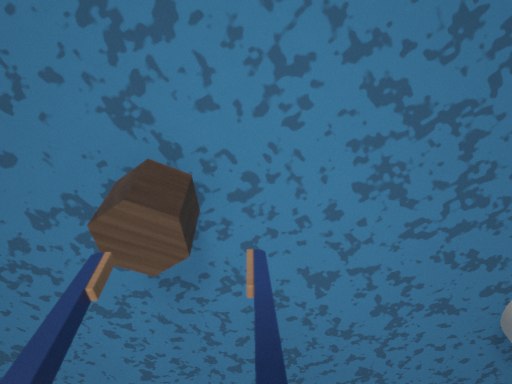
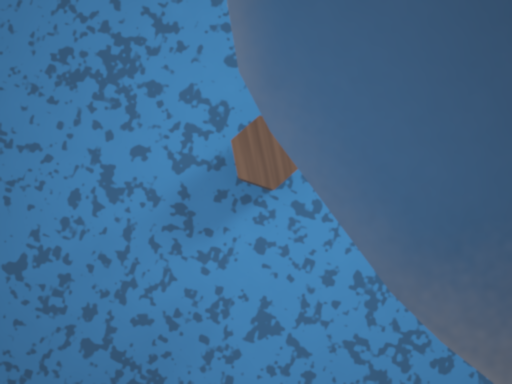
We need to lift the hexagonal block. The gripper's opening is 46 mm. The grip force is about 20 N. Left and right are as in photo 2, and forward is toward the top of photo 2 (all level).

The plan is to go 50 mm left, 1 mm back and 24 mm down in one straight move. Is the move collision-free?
Yes.
